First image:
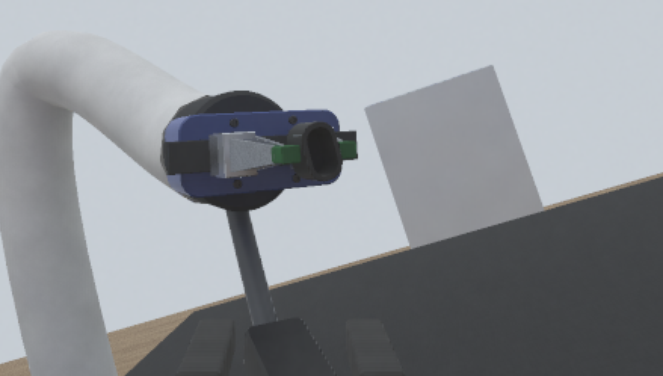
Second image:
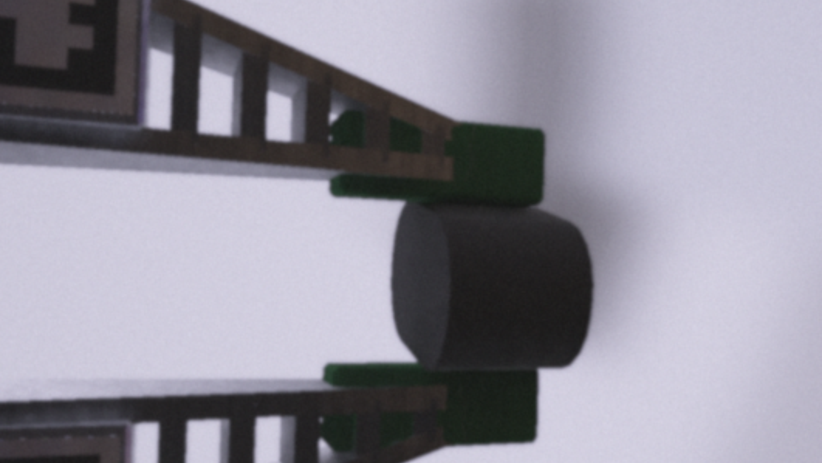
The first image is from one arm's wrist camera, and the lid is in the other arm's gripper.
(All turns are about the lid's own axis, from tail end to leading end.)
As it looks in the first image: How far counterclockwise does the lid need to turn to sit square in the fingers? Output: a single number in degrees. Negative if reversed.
-13
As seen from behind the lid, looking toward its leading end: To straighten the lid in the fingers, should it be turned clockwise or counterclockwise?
Counterclockwise
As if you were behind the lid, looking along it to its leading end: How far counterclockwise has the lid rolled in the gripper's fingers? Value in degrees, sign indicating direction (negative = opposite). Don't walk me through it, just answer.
-13
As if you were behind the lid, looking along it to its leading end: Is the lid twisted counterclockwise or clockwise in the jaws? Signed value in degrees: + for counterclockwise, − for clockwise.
-13
